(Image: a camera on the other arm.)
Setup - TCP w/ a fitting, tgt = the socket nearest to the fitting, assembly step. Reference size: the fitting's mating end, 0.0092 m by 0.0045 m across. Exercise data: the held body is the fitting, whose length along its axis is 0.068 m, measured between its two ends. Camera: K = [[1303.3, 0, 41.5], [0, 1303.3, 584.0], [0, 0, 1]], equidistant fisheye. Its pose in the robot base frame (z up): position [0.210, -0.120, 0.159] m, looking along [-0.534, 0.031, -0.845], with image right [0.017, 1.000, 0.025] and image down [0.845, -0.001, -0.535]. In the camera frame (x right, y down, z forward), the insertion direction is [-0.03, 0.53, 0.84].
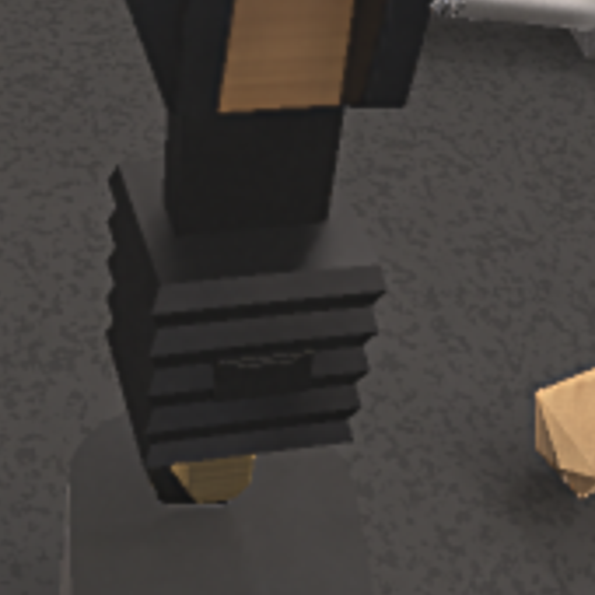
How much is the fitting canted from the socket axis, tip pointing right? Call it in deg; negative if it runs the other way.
+4

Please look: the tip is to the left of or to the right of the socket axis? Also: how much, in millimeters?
right, 2.5 mm

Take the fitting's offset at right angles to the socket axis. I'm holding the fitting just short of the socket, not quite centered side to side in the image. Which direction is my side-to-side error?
Rightward.

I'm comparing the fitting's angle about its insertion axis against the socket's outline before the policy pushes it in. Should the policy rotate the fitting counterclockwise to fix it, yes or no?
No.

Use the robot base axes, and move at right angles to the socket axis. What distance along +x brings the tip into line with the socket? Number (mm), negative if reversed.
-3.2

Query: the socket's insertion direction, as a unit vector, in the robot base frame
[0.00, 0.00, -1.00]

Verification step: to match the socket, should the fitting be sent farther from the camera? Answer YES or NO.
YES

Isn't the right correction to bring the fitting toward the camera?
No

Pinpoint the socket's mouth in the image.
(192, 482)

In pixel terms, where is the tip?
(213, 491)

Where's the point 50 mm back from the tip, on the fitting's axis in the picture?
(254, 113)

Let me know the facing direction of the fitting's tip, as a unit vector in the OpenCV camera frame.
[0.02, 0.59, 0.81]

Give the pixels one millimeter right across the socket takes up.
8.7

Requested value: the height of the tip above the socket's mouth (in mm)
2.6 mm

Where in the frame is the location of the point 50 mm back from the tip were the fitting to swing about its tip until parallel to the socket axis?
(288, 137)

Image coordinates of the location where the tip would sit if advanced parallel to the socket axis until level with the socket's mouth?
(210, 505)
